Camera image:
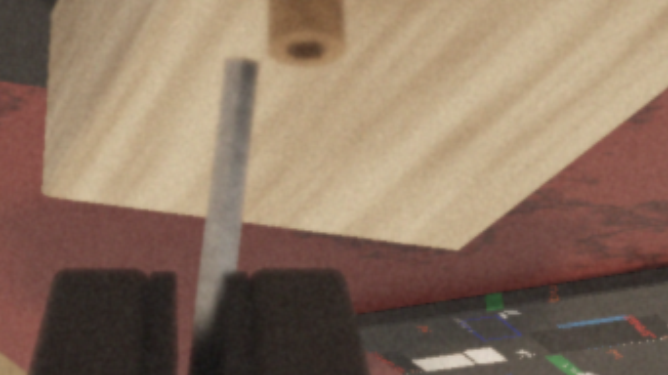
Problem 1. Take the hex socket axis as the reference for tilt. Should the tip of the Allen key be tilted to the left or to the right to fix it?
The tip should be tilted to the left.
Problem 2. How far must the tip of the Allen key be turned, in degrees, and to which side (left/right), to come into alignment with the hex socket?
6 degrees, left
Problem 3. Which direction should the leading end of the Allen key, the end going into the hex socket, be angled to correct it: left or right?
left
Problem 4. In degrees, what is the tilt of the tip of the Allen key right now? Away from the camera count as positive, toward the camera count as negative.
-11°
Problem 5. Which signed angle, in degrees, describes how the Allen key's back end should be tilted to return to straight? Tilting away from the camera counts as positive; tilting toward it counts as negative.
-11°
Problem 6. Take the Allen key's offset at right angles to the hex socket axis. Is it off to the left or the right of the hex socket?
left
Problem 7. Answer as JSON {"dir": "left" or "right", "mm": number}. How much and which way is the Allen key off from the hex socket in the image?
{"dir": "left", "mm": 5}
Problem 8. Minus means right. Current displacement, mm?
5 mm
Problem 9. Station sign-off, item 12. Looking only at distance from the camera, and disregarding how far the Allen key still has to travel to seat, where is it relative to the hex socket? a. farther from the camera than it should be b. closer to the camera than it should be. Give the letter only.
b
